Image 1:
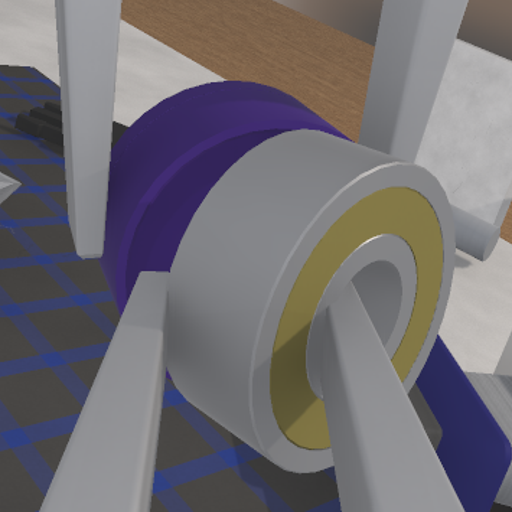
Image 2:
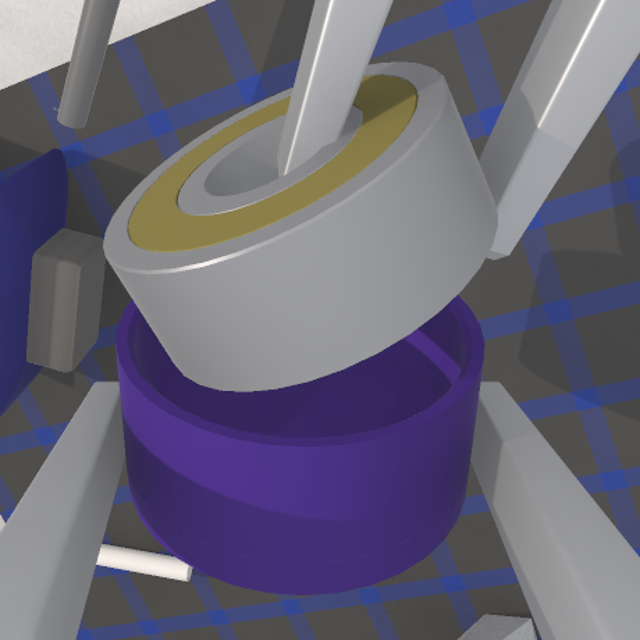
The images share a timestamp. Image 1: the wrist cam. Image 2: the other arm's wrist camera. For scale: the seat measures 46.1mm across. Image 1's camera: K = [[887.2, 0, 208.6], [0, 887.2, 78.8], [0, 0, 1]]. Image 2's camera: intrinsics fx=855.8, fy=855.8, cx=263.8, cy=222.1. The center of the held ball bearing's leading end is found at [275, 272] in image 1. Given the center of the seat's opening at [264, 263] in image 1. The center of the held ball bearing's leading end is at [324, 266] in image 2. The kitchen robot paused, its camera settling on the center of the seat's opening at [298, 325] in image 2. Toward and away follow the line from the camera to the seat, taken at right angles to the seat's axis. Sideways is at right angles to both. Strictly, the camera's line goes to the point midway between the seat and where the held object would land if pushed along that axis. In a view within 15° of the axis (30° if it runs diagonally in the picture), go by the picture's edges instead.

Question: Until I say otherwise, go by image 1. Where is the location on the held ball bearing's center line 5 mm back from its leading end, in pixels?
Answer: [300, 285]
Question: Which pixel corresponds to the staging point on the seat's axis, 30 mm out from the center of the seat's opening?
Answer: [340, 362]
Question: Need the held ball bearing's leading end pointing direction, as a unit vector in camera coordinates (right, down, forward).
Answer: [-0.68, -0.23, 0.70]
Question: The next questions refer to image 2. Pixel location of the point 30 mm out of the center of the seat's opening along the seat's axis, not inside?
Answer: [303, 121]
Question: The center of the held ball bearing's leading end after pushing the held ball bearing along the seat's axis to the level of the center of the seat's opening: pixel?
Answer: [322, 343]
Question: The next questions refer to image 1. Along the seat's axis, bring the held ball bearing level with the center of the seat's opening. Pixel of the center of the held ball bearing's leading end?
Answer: [250, 239]
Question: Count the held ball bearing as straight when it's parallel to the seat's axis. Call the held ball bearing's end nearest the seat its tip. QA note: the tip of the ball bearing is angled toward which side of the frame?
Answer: Left
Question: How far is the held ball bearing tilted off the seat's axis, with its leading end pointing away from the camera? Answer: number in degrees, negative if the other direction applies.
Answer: -17
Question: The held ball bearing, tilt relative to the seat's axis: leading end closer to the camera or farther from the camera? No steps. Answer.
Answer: closer
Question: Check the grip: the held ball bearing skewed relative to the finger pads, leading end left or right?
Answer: left
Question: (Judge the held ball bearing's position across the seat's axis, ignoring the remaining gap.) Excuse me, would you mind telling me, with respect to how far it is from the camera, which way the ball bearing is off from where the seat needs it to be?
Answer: Too near the camera
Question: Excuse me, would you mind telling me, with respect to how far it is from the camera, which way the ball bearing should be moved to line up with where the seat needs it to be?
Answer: Farther from the camera
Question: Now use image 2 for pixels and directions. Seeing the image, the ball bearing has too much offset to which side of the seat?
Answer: The right
